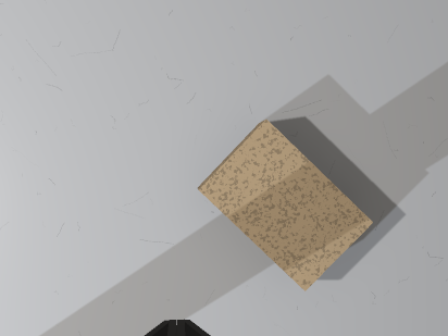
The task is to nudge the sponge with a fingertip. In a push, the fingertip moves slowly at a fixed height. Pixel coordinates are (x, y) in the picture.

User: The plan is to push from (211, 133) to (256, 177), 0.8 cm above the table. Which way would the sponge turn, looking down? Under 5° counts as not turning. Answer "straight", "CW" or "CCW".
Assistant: straight
